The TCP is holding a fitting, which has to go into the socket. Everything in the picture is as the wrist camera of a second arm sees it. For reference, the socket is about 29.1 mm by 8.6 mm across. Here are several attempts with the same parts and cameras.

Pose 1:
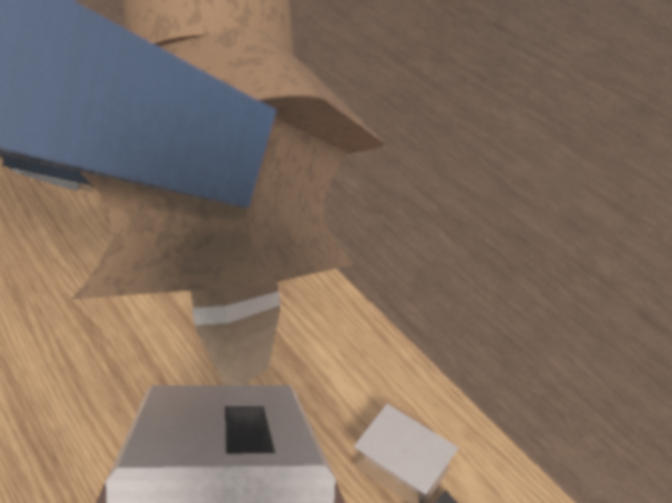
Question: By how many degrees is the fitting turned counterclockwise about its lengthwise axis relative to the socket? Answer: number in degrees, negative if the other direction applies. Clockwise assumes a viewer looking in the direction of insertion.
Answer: -25.4
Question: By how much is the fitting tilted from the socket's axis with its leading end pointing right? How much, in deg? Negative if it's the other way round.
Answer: 6.5
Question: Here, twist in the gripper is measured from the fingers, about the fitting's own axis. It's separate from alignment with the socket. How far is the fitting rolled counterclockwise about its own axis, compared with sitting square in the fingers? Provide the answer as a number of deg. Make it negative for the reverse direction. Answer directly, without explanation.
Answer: -25.2
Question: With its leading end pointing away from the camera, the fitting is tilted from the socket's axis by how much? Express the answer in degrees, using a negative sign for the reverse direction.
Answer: -2.3
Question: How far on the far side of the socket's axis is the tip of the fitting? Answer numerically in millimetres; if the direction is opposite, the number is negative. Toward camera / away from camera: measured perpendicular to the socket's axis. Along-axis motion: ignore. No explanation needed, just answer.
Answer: 5.7
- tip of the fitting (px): (247, 377)
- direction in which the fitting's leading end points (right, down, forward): [0.09, 0.97, 0.21]

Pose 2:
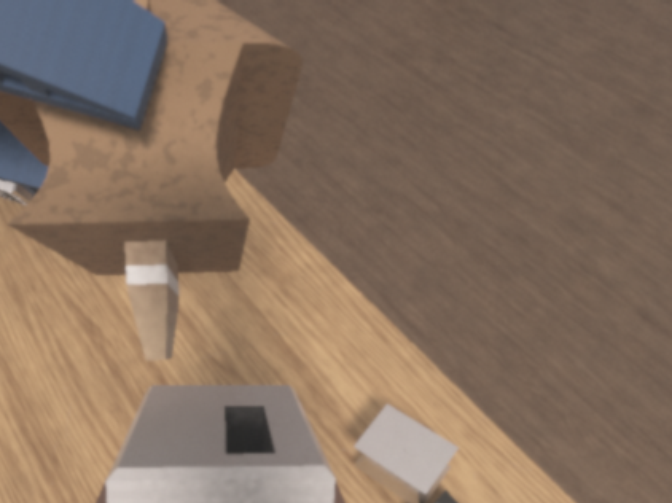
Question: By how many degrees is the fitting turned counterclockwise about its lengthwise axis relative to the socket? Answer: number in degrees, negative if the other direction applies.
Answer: 0.0
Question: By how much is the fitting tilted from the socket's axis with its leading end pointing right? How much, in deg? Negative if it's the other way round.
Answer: 2.3
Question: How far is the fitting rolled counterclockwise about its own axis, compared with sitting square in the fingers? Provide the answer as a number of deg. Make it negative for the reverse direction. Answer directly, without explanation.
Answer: 0.0
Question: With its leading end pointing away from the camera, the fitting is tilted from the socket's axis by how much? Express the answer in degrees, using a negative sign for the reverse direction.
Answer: -11.2
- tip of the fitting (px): (159, 359)
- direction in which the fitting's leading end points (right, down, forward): [0.04, 1.00, 0.06]

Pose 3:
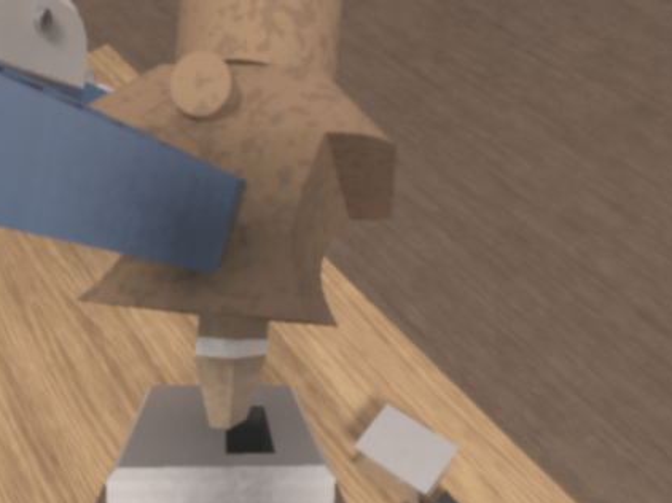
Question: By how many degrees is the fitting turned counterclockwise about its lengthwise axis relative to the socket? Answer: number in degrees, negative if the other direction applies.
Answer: -15.7
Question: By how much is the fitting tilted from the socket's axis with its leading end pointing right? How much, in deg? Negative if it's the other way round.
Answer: -4.0
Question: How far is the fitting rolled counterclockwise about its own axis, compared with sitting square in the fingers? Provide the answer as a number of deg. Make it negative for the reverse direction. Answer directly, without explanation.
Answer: -0.3
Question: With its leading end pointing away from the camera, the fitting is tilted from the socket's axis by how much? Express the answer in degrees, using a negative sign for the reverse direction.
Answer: -8.9
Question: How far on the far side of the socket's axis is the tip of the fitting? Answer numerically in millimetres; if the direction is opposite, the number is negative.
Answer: -4.8
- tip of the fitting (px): (229, 422)
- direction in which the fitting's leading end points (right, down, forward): [-0.08, 0.99, 0.09]

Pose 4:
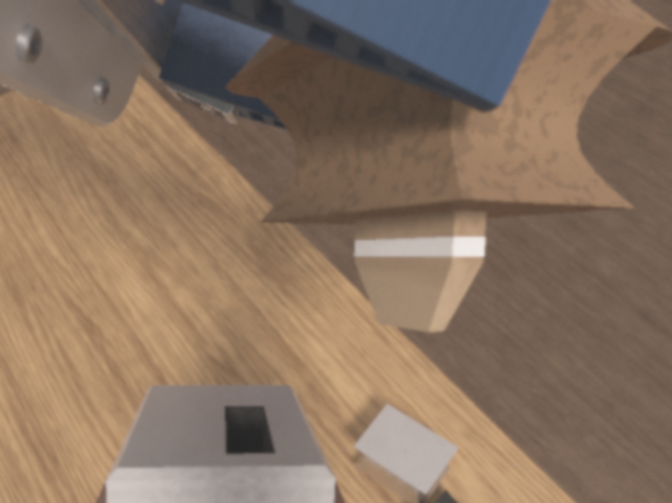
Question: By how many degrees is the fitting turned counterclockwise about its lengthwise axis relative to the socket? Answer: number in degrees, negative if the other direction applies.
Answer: 21.5
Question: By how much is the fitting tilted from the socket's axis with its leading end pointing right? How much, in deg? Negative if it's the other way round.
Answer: 1.7
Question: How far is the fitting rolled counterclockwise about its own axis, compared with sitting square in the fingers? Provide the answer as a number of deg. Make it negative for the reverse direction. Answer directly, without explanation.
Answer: 28.0
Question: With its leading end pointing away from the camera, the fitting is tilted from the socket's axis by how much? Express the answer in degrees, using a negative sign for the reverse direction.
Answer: -2.2
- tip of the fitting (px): (409, 327)
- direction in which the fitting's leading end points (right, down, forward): [0.00, 0.98, 0.21]
